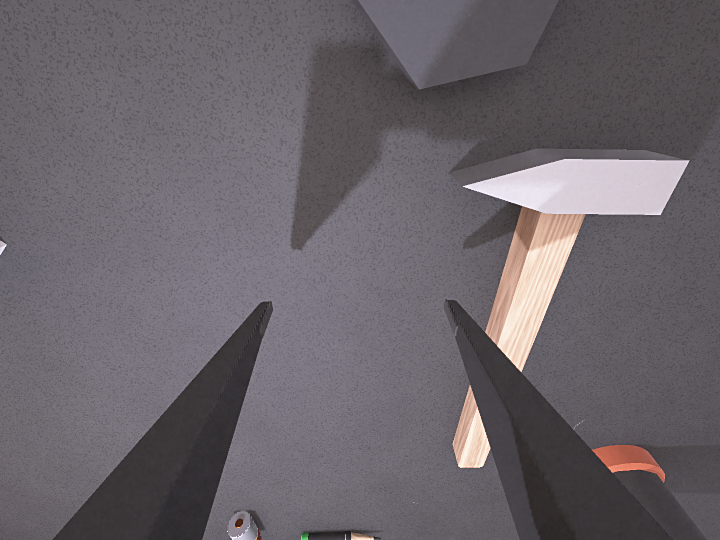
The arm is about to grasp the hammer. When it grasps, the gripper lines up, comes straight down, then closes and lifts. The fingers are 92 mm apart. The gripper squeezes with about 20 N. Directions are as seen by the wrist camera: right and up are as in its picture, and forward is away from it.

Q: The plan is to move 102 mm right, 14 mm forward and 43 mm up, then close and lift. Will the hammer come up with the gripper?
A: Yes.

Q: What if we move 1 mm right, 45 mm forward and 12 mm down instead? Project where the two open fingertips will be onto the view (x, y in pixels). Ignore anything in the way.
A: (292, 315) and (427, 314)

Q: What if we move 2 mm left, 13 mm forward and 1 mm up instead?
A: (275, 300) and (434, 299)
